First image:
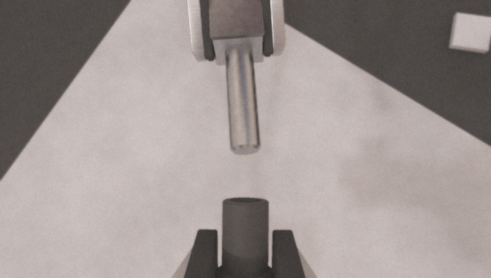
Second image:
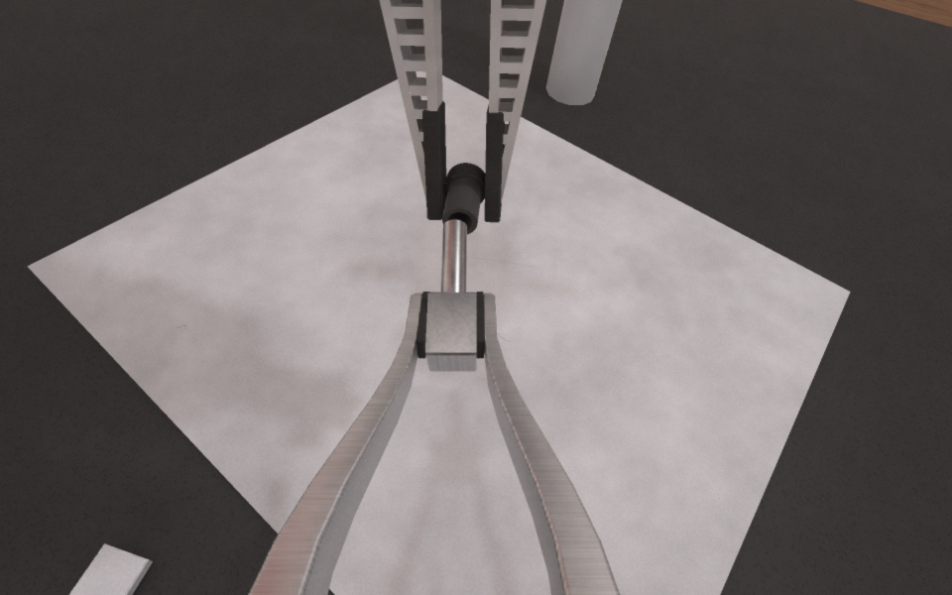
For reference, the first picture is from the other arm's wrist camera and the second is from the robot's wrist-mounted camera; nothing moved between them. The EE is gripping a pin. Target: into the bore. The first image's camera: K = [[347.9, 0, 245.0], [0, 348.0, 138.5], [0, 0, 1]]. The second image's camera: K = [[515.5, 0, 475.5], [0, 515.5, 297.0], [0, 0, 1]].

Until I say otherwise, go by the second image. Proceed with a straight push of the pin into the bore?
Not yet. Tilt the pin's rear end 7 degrees to the left and 15 degrees toward the viewer, pivoting on its leading end. Move the pin 1.3 mm to the right and 8.1 mm away from the viewer. Then slide it straight in.
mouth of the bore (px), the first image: (245, 200)
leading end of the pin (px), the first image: (245, 151)
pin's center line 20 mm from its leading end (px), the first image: (240, 71)
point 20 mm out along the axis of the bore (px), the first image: (246, 118)
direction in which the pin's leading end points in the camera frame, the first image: [0.07, 0.95, -0.31]
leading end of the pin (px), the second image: (455, 225)
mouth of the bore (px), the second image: (459, 222)
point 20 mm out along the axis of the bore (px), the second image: (452, 264)
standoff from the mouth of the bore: 12.0 mm
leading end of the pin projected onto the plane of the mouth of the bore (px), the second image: (459, 201)
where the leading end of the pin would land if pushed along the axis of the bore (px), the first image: (245, 205)
